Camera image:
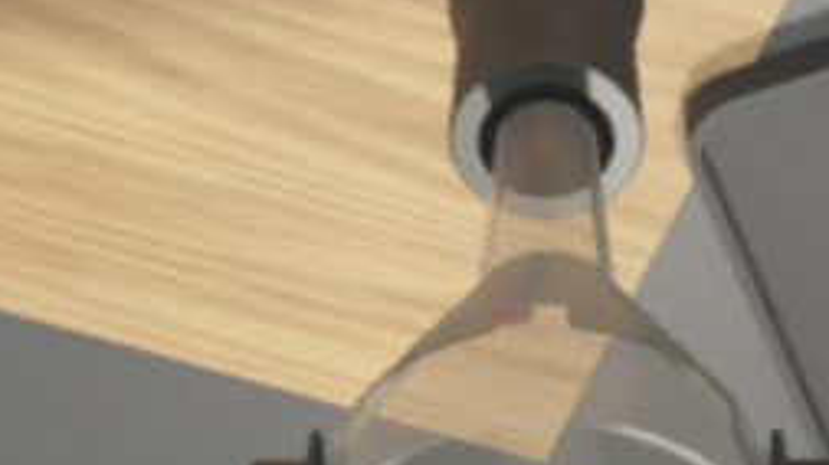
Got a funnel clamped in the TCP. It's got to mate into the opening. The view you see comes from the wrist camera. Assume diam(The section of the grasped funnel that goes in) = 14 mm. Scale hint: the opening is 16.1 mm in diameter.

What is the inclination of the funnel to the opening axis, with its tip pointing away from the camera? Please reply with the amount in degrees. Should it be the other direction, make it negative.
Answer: 0
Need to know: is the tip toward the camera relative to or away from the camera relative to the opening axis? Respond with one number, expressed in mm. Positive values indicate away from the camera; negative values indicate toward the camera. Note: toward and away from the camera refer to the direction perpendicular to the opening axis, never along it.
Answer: -1.9
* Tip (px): [546, 143]
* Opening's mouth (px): [546, 142]
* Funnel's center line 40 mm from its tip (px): [547, 411]
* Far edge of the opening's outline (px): [546, 198]
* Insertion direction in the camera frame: [0.00, -0.43, 0.90]
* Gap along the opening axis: 2.8 mm
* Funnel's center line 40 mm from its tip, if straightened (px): [547, 411]
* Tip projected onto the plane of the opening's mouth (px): [546, 128]
